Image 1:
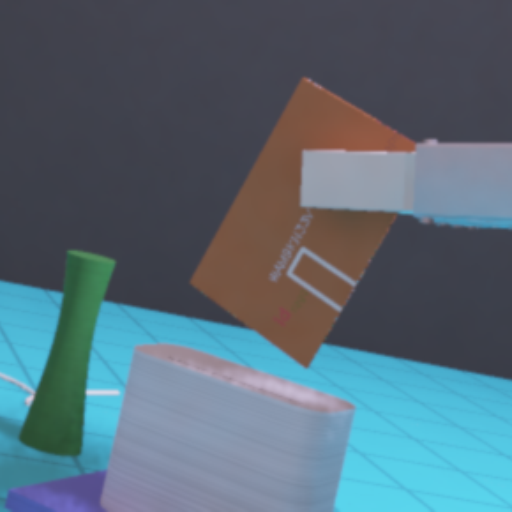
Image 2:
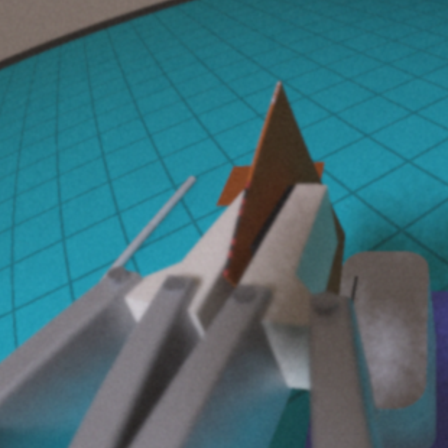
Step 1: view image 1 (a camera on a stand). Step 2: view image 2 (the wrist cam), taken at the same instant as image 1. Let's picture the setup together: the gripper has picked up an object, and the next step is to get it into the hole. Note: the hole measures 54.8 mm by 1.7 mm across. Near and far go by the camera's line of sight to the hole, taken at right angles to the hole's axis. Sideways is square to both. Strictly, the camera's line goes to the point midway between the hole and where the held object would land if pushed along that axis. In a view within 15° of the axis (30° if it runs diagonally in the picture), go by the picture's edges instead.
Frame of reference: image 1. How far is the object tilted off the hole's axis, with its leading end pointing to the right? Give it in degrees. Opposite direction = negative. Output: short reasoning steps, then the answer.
Leading end at x=246, y=325
50 mm back along its center line: x=314, y=203
If it were straight, that would be at x=276, y=187
The difference has a component of 40.5 px to the right
At about 2.9 px/mm, that's 40.5 / 2.9 = 14.0 mm
Its tail end leans asin(14.0 / 50) = 16° that way, so its leading end points to the left
So: -16
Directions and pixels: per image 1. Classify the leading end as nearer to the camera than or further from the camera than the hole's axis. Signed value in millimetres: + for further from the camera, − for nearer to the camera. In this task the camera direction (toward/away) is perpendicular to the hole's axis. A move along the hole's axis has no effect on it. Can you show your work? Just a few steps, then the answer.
Image 1: leading end at x=246, y=325, hole at x=234, y=380
Image 2: leading end at x=338, y=297, hole at x=348, y=325
Let g be the gap along the axis, d the offset away from image 1's camera, and s the offset to the right in image 1
s ≈ 0.0 mm
In image 1 it looks 19.7 mm out along the axis: 0.98 g + 0.18 d = 19.7
In image 2 it looks 0.1 mm across the axis (right is positive): 1.0 d + 0.04 s = 0.1
Solving: g = 20.1 mm, d = 0.1 mm
So: 0.1
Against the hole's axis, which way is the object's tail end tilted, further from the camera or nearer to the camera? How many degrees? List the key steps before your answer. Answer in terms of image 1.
If it were straight, the object would be seen about 82° from end-on
It's seen about 75° from end-on
Its tail end leans 82 - 75 = 7° nearer to the camera, so its leading end points further from the camera
So: 7° nearer
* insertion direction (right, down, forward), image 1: [-0.22, 0.98, -0.01]
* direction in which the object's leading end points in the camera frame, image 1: [-0.45, 0.88, 0.17]
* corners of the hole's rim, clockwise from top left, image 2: x=354, y=277, x=358, y=277, x=341, y=382, x=337, y=381
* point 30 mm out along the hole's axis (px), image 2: x=332, y=280
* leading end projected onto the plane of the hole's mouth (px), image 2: x=348, y=325
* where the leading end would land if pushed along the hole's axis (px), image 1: x=234, y=380
